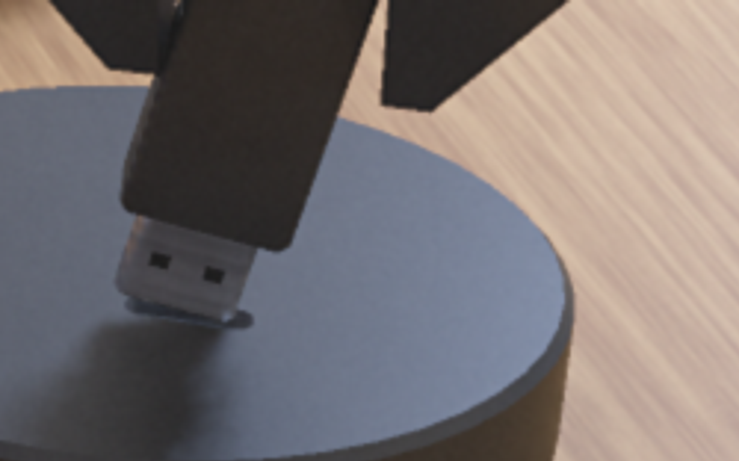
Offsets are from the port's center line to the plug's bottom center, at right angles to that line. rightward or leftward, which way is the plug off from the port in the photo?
leftward
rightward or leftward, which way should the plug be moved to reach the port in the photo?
rightward
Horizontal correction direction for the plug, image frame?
right
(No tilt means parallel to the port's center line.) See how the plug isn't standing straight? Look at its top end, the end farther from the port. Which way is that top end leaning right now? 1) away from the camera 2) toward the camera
2
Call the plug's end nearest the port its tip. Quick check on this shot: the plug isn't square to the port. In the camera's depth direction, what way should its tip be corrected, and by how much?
Toward the camera, 2°
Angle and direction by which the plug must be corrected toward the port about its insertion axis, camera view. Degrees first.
11° clockwise
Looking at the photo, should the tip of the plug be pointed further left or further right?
It should be pointed further right.
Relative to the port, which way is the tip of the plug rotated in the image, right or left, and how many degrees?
Left, 12 degrees
